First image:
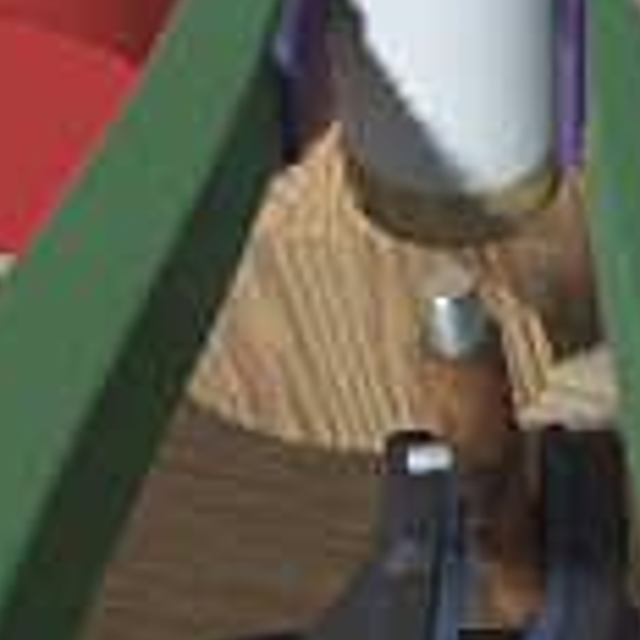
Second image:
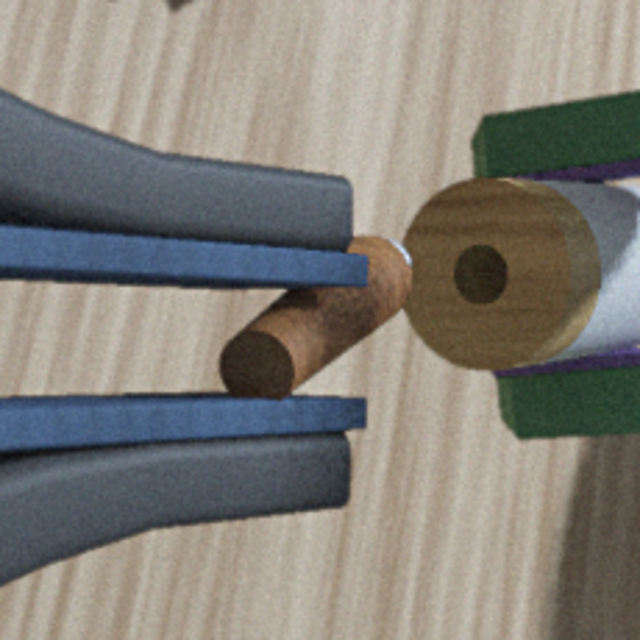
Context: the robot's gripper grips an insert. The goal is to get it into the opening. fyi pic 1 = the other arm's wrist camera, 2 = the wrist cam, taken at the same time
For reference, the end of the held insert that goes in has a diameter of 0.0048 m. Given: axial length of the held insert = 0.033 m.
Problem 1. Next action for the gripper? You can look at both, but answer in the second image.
Tilt the insert's back end 10° up in the image and 18° away from the camera, pivoting on its tip. Shift the insert 1.0 mm down in the image. Then push it straight in.
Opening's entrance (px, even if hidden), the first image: [454, 162]
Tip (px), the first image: [446, 285]
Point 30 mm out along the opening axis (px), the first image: [462, 392]
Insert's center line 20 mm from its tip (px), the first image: [492, 477]
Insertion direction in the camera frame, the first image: [0.03, -0.72, -0.69]
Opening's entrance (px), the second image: [480, 274]
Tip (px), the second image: [382, 267]
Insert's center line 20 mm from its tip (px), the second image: [316, 320]
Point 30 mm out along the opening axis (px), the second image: [284, 285]
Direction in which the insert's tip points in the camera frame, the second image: [0.31, -0.21, 0.93]
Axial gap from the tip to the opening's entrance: 15.7 mm
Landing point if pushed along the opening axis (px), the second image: [476, 263]
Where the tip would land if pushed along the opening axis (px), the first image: [441, 158]
